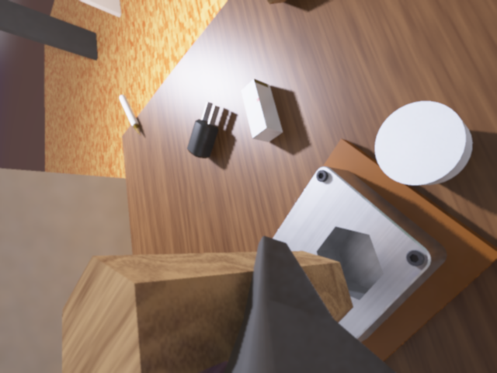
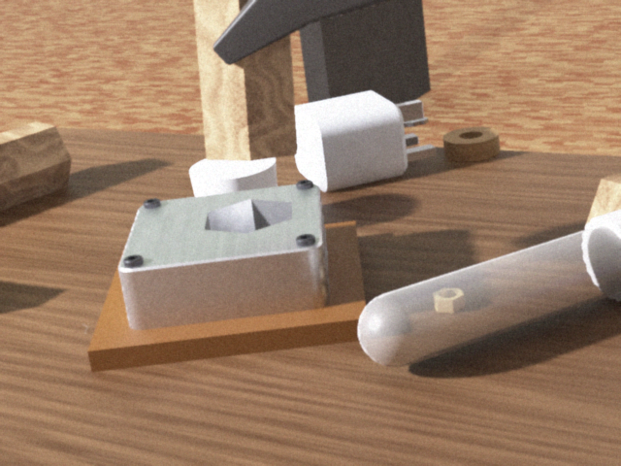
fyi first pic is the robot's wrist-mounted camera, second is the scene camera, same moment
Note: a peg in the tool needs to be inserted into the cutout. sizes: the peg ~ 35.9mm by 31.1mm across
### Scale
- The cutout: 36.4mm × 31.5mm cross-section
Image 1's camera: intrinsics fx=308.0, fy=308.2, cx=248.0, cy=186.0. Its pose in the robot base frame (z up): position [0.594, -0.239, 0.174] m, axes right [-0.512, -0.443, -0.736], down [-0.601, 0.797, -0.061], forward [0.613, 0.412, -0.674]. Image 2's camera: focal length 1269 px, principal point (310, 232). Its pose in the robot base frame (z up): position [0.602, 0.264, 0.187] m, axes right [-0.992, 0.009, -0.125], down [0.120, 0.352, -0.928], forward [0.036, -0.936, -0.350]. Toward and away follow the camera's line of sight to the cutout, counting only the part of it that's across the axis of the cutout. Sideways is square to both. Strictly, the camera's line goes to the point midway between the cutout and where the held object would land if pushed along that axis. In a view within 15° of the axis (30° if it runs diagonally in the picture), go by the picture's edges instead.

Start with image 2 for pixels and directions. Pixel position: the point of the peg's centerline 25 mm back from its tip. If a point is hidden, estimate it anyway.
(247, 82)
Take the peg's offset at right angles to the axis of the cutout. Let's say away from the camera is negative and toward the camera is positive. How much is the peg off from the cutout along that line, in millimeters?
+9.3 mm
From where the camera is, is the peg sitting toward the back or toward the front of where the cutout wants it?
front
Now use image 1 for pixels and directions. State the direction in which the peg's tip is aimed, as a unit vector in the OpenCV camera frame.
[0.63, 0.15, 0.77]
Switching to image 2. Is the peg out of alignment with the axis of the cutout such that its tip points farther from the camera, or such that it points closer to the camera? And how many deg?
9° closer
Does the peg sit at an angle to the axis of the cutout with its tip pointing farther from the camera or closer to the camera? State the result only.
Closer
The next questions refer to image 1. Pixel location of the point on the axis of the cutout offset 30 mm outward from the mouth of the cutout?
(310, 269)
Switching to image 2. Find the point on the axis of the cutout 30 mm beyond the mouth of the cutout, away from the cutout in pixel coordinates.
(236, 136)
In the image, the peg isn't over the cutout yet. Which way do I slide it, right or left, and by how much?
Left, 4.7 mm
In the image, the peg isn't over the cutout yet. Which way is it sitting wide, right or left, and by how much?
Right, 4.7 mm
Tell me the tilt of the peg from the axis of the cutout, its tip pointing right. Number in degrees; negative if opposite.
-4
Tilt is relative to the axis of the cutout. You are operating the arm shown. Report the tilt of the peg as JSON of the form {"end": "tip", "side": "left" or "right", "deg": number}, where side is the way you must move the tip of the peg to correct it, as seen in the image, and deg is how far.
{"end": "tip", "side": "right", "deg": 4}
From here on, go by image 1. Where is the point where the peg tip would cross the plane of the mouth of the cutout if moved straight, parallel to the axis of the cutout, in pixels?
(344, 282)
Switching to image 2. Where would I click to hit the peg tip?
(253, 153)
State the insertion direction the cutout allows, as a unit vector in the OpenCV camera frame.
[0.13, 0.93, 0.35]
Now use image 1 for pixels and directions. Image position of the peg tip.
(313, 291)
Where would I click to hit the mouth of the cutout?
(347, 261)
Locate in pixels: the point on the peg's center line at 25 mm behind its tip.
(282, 298)
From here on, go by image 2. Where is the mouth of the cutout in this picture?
(249, 215)
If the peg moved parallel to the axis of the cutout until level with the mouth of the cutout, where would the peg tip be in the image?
(263, 222)
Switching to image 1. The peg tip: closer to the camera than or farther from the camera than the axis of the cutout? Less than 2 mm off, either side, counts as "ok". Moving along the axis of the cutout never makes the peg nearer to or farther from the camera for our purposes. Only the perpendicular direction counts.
Farther
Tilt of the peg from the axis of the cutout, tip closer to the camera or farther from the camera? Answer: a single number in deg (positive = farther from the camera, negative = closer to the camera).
10
